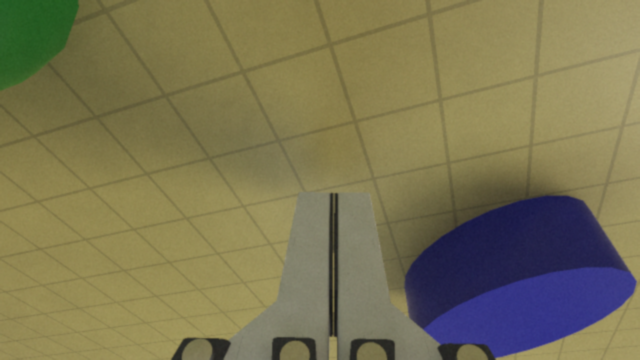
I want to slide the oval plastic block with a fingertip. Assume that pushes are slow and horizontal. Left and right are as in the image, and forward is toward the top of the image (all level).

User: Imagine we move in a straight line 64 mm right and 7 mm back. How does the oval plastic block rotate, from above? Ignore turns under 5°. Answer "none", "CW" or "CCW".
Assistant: CW

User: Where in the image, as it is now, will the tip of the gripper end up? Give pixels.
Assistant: (581, 244)

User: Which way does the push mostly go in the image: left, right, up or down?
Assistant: right

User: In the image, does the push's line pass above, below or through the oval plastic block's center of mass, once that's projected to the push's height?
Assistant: Above it

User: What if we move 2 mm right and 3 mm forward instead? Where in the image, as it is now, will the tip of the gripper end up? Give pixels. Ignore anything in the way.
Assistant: (343, 213)
